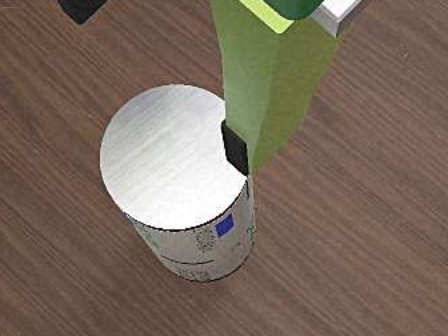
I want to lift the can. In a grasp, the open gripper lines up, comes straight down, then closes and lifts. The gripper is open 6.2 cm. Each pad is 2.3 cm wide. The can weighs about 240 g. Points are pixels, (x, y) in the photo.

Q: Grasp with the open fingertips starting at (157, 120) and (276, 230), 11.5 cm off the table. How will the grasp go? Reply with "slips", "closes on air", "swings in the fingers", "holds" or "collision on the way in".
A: collision on the way in
